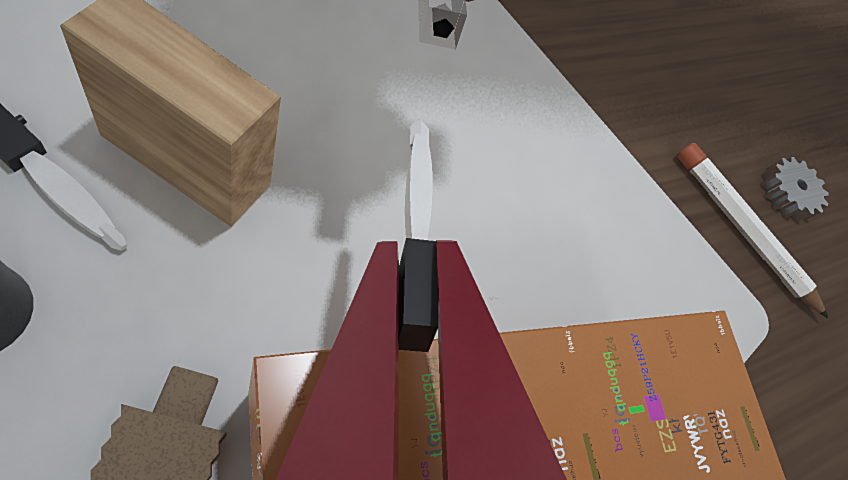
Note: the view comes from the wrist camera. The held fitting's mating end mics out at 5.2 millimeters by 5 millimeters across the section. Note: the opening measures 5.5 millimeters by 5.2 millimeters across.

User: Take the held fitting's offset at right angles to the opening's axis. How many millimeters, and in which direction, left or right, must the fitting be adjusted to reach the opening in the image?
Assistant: 7.2 mm, right
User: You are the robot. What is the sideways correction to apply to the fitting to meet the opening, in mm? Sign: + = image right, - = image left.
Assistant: +7.2 mm
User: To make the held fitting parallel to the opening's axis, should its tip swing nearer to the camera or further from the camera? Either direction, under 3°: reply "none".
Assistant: none
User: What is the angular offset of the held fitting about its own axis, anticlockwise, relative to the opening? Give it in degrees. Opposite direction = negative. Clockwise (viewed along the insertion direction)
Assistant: +4.2
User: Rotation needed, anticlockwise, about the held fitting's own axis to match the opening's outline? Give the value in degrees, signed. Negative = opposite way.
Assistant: -4.2
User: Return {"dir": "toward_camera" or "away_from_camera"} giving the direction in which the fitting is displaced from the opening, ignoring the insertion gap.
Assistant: {"dir": "away_from_camera"}
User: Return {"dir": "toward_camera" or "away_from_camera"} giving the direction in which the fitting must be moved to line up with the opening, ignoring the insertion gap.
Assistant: {"dir": "toward_camera"}
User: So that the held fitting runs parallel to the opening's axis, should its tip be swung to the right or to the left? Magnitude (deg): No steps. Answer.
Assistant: Left, 1.4°
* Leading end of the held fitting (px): (419, 124)
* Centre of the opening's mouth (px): (442, 28)
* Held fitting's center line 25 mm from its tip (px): (418, 190)
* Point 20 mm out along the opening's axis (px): (446, 79)
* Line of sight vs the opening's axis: 31.8°
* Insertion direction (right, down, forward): [-0.02, -0.79, 0.62]
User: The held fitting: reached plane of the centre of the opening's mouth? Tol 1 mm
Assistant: Yes
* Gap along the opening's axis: 0.2 mm
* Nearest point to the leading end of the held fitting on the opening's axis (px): (442, 29)
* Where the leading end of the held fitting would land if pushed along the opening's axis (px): (419, 123)
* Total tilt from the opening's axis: 1.7°
